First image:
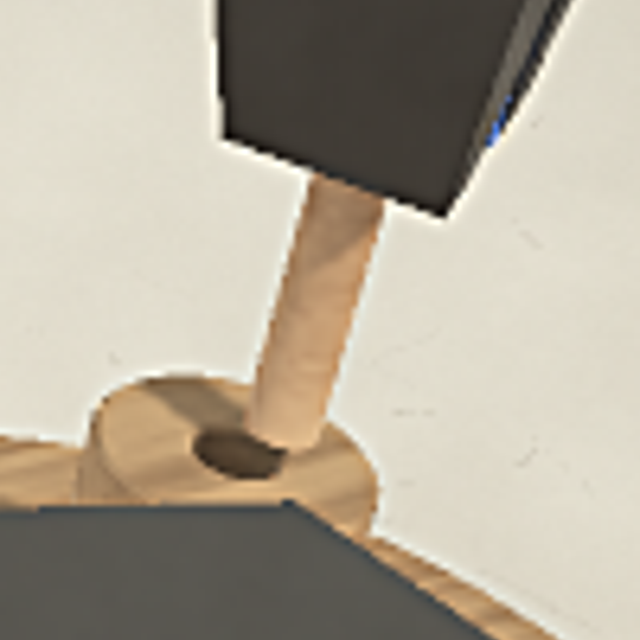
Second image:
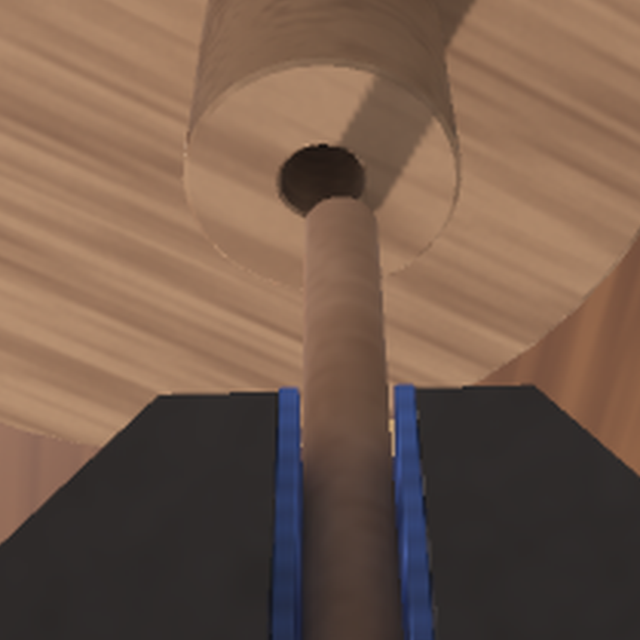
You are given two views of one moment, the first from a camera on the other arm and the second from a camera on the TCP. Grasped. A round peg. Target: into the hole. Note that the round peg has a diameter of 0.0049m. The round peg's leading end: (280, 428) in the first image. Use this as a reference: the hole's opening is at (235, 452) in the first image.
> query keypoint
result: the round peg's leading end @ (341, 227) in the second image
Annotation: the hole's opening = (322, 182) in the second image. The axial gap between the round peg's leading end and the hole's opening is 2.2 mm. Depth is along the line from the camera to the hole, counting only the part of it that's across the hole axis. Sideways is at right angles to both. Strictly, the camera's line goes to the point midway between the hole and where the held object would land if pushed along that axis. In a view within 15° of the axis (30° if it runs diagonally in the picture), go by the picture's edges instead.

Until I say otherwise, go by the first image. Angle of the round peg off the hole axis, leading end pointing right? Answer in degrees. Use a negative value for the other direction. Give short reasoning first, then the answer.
Leading end at (280, 428)
10 mm back along its center line: (317, 298)
If it were straight, that would be at (317, 298)
The difference has a component of 0.0 px right
At about 16.36 px/mm, that's 0.0 / 16.36 = 0.0 mm
Its back end leans asin(0.0 / 10) = 0° that way
Answer: 0
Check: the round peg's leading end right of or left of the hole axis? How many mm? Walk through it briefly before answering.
Leading end at (280, 428), hole at (235, 452)
Gap along the axis ≈ 2.2 mm
Pushed straight in, it lands at (272, 456)
Its miss has a component of 36.2 px right
Scale that way ≈ 16.05 px/mm
Offset = 36.2 / 16.05 = 2.3 mm
Answer: Right, 2.3 mm
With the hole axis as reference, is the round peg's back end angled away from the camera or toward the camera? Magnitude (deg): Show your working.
Leading end at (280, 428)
10 mm back along its center line: (317, 298)
If it were straight, that would be at (317, 298)
The difference has a component of 0.2 px away from the camera
At about 7.63 px/mm, that's 0.2 / 7.63 = 0.0 mm
Its back end leans asin(0.0 / 10) = 0° that way
Answer: 0°
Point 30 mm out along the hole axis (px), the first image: (348, 54)
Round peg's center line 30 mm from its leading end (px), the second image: (351, 579)
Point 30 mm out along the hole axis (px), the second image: (324, 516)
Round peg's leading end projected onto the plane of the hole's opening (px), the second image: (340, 208)
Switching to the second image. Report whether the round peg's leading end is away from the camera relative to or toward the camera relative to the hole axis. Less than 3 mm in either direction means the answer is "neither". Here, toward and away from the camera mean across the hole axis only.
neither
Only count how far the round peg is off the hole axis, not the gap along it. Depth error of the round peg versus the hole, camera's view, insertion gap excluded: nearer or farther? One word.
farther
